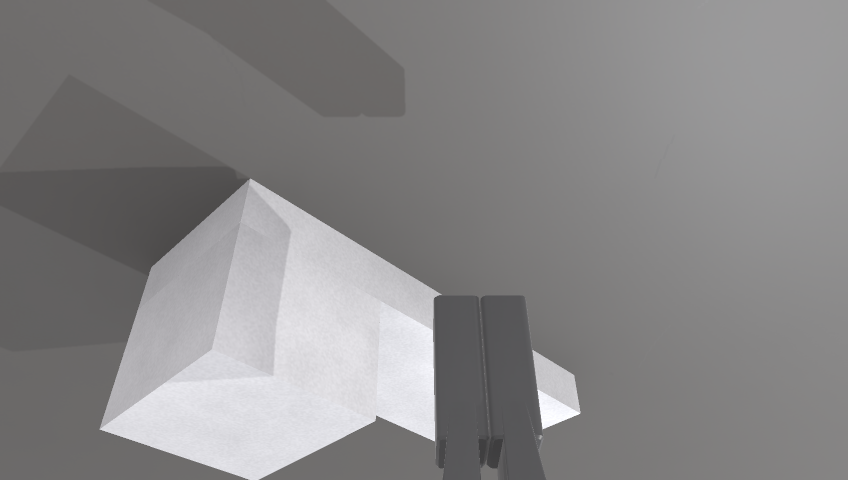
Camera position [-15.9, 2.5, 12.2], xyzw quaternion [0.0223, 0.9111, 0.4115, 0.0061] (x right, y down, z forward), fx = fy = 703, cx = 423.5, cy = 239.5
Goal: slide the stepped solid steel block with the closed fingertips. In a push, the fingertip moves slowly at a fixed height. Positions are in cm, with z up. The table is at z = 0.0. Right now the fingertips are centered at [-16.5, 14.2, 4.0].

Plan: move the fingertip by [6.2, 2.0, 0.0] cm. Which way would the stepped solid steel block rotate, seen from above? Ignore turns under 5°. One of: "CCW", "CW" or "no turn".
CCW

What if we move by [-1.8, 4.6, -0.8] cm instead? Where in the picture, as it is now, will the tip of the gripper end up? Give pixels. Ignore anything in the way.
[543, 390]

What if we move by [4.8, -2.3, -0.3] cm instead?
[213, 237]
